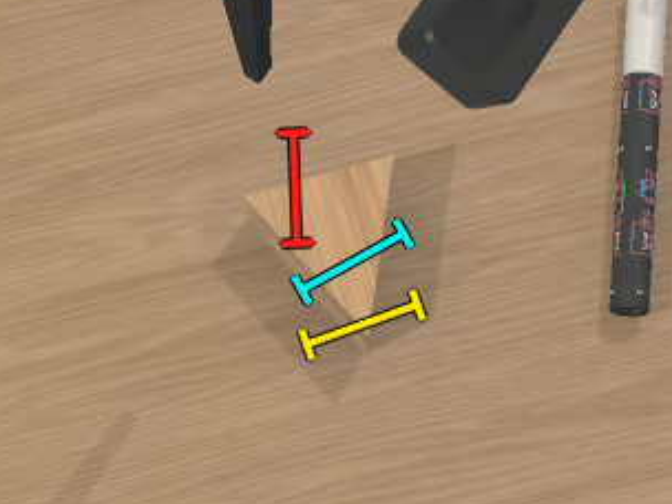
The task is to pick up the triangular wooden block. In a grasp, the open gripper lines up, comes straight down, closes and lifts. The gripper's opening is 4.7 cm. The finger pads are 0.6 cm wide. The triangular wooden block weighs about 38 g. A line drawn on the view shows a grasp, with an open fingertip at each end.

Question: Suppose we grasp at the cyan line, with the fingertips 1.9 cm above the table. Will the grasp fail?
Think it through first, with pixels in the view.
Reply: Open fingertips: (301, 289) and (403, 233)
Way in: clear.
The fingers overlap it by 1.1 cm from their tips.
Width at the pads: 3.2 cm
Once gripped, the pads press on it about 25° from head-on.
Weight: about 38 g
Center of mass: (334, 239), 1.3 cm horizontally from the middle of where it's gripped
The pads can hold that.
Answer: No.
